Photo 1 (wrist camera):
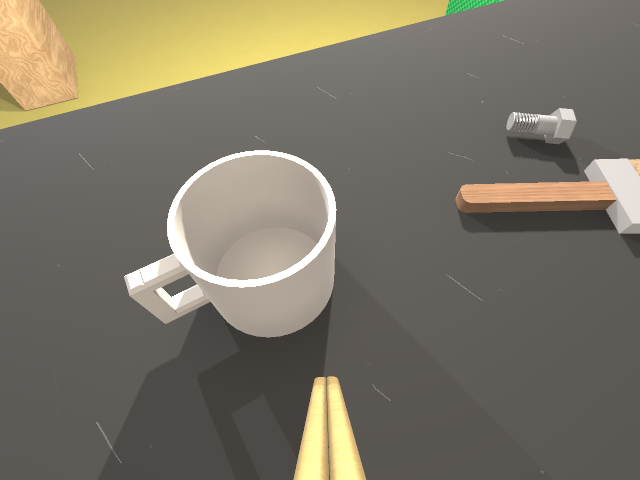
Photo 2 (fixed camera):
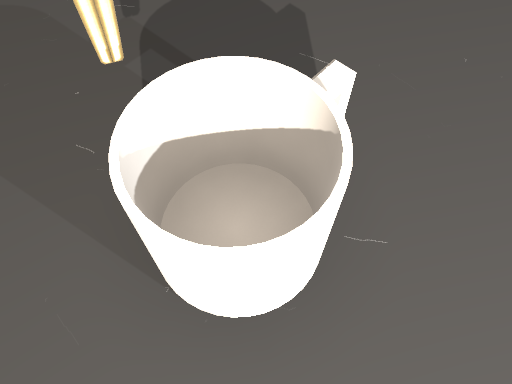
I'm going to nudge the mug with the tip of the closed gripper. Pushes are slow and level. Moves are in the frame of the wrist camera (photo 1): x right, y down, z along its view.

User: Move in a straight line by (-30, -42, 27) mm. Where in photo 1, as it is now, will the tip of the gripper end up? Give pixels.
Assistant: (268, 279)

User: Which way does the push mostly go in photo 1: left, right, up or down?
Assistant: up

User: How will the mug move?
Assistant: It slides along with almost no turn.

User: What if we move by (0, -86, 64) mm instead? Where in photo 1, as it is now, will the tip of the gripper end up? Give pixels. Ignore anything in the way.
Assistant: (324, 202)

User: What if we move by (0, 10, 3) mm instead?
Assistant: (326, 400)

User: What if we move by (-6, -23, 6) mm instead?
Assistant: (313, 325)

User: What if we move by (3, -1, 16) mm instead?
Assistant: (332, 364)
